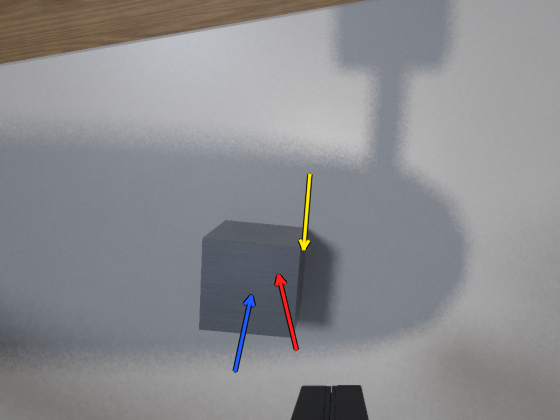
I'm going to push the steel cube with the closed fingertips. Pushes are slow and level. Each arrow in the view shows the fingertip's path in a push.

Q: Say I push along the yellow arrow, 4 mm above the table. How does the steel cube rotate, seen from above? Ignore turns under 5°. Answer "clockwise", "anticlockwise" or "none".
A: clockwise
